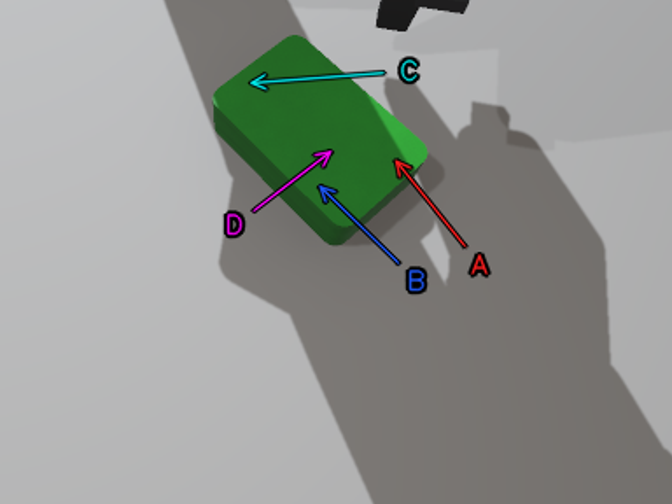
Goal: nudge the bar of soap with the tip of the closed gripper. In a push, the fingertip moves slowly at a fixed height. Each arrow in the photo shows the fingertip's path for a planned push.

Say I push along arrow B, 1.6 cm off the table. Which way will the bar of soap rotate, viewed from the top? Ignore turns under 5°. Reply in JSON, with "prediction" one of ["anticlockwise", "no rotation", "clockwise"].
{"prediction": "clockwise"}
